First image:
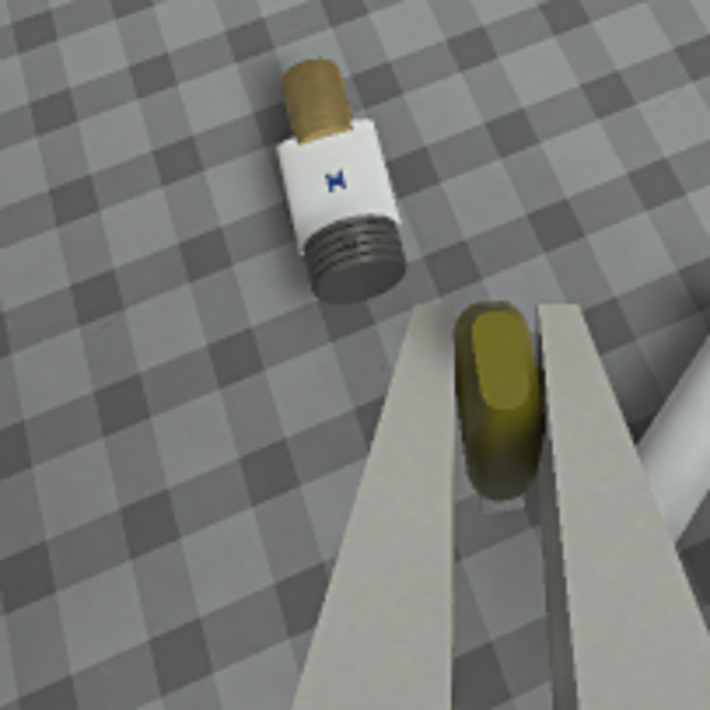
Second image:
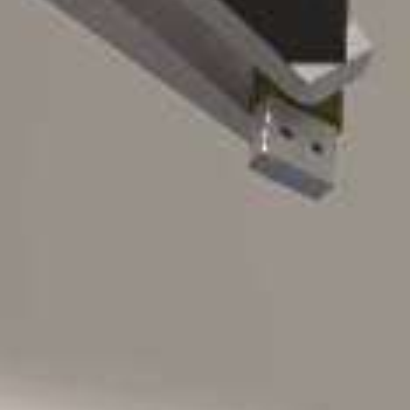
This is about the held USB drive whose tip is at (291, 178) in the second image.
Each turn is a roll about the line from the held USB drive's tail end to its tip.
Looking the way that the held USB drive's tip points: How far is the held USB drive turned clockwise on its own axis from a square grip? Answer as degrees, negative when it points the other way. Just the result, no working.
-9.2

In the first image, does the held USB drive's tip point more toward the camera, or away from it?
Away

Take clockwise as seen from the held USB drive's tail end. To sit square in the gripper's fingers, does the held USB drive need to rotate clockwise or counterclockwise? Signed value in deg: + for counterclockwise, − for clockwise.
-9.2
